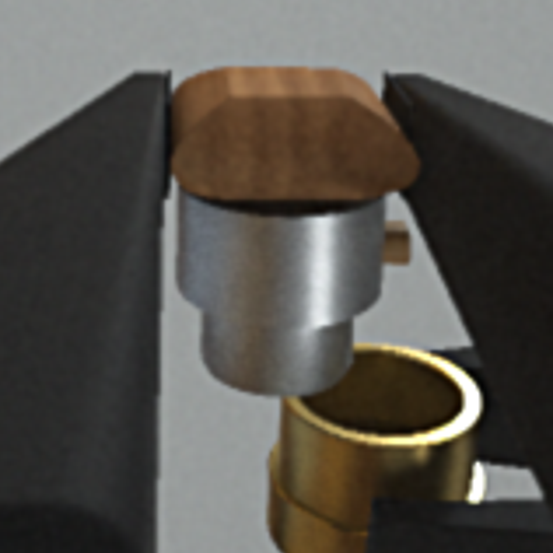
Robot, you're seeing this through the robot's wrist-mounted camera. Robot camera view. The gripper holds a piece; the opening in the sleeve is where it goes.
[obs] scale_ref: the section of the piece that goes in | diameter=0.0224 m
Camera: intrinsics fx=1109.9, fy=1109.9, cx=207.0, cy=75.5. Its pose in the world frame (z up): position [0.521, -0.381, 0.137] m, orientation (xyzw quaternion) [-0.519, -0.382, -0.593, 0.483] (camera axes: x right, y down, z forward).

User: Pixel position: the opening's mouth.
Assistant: [379, 389]
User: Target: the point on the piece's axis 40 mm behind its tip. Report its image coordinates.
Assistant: [284, 99]
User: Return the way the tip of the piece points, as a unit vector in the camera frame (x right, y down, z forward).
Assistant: [-0.02, 0.97, 0.24]
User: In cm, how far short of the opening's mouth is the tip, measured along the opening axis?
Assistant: 0.80 cm
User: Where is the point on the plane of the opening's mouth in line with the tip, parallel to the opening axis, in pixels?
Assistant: [273, 408]
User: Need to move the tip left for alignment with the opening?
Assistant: no
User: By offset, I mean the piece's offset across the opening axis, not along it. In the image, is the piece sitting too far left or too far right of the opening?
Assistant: Left
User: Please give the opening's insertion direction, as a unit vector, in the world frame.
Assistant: [1.00, 0.00, -0.02]
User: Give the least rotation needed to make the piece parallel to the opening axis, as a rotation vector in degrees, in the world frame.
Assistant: [0, 0, 0]
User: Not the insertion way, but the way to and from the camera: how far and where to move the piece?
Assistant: 8.0 mm farther from the camera
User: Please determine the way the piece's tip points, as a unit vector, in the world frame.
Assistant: [1.00, 0.00, -0.02]
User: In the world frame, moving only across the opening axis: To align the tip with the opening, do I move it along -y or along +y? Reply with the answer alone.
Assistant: +y
